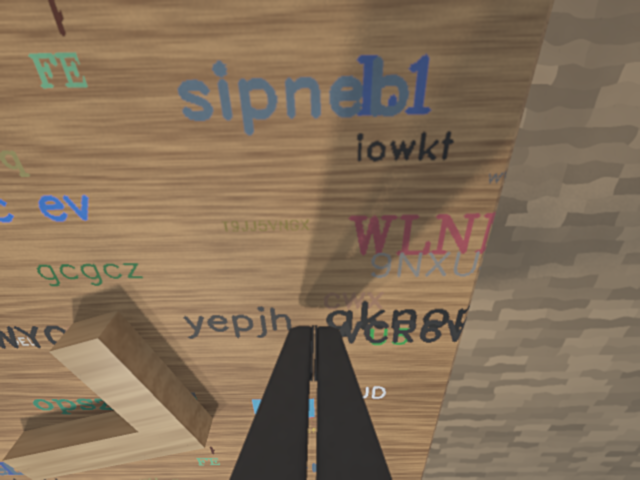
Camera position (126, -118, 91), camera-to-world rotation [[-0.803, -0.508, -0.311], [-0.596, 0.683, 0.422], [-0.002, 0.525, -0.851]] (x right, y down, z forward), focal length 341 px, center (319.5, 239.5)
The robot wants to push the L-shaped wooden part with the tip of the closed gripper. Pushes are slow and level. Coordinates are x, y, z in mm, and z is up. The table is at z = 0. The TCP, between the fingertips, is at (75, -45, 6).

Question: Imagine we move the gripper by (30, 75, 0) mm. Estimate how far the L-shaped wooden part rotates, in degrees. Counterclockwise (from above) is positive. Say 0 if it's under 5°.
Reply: 0
